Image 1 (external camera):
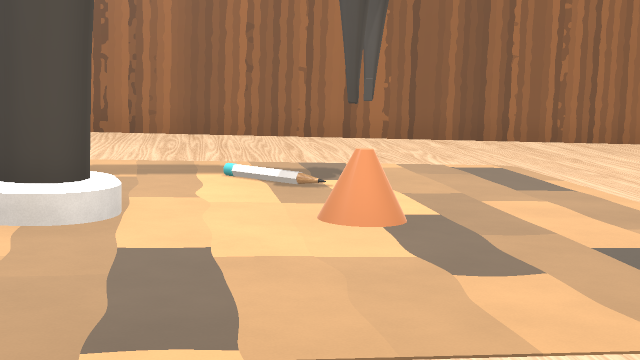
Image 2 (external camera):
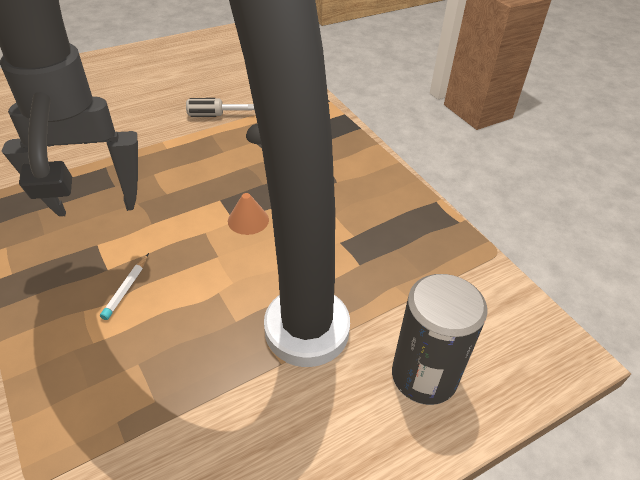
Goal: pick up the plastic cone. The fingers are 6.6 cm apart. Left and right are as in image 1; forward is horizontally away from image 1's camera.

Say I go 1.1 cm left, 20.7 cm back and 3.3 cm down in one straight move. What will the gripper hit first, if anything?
The plastic cone
